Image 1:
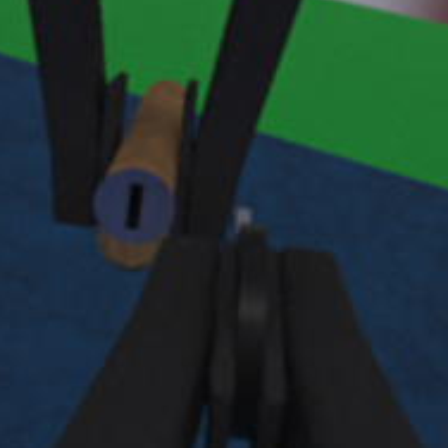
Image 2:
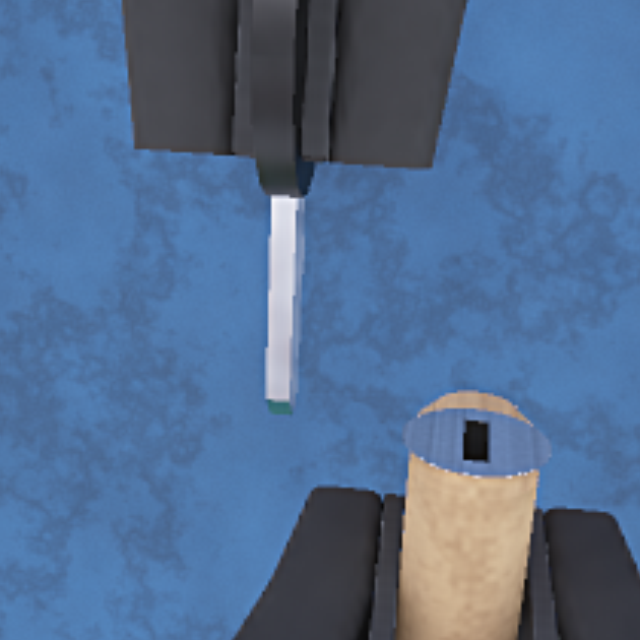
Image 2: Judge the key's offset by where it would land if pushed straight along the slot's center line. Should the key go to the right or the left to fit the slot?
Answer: It should go to the right.

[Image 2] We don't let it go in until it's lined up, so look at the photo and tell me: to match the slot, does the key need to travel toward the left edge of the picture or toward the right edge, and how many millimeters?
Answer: Toward the right edge, 19.4 mm

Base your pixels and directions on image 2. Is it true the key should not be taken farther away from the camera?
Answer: Yes
